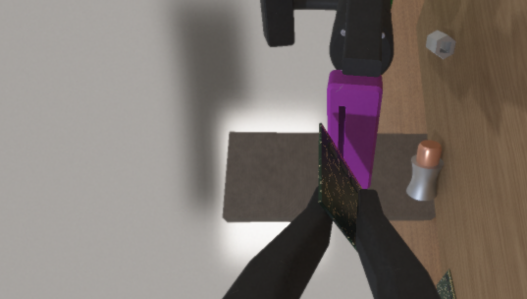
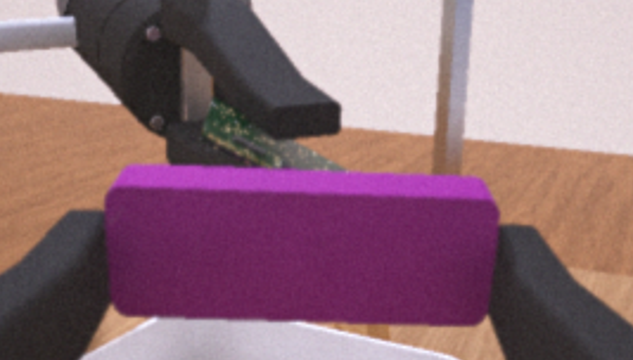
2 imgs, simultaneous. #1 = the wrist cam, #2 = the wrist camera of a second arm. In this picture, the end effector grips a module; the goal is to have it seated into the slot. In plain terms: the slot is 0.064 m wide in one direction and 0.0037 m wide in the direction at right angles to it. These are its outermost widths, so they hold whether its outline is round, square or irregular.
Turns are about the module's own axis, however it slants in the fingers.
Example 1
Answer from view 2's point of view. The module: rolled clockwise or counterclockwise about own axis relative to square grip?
Clockwise
